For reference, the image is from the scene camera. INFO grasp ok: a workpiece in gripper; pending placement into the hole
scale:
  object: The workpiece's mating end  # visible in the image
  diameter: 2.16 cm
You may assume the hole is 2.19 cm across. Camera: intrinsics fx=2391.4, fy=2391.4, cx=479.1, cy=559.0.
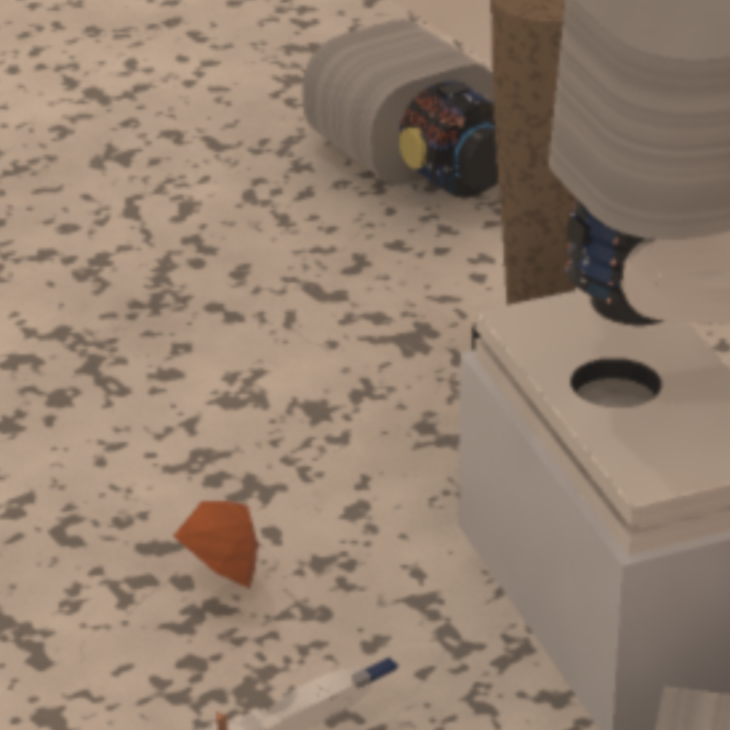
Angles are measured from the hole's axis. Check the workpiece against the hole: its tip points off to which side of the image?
Left
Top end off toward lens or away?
away
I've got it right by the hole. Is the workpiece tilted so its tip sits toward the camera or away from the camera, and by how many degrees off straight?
Tip toward the camera, 3°
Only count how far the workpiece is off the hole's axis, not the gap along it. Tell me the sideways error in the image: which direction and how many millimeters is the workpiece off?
Right, 2.8 mm
